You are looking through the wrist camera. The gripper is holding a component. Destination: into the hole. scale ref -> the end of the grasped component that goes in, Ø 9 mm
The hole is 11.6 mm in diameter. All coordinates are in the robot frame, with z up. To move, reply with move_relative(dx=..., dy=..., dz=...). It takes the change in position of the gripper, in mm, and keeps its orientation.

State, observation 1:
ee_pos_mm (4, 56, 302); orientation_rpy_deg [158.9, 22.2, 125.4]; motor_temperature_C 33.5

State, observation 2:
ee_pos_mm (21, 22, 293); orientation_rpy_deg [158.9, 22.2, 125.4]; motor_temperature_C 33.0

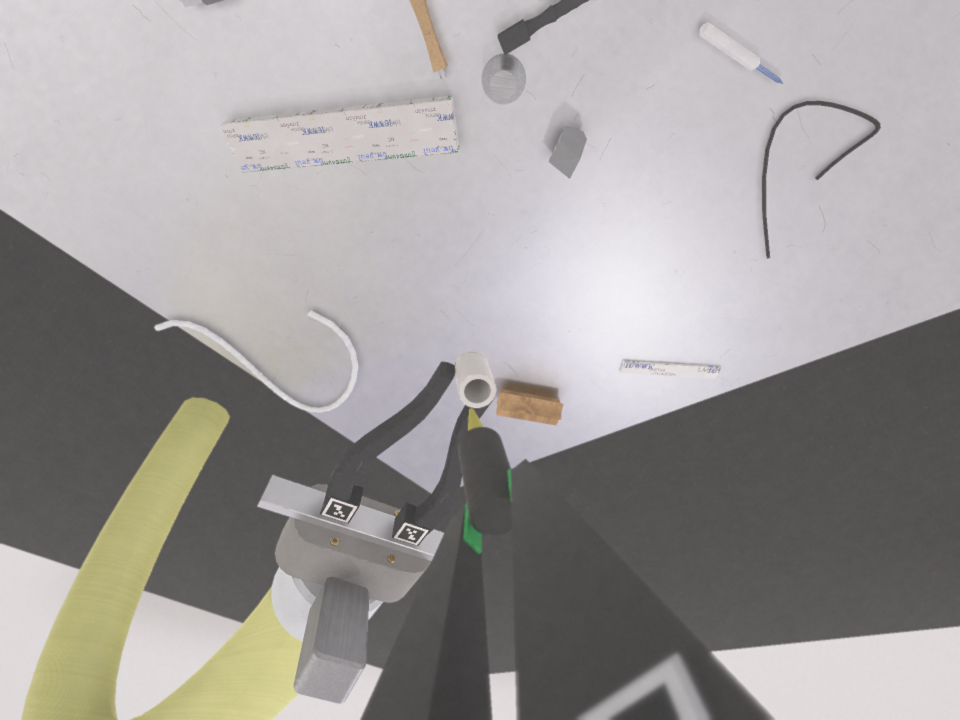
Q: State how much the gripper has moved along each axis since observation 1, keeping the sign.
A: (17, -34, -9)
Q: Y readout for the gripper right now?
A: 22 mm
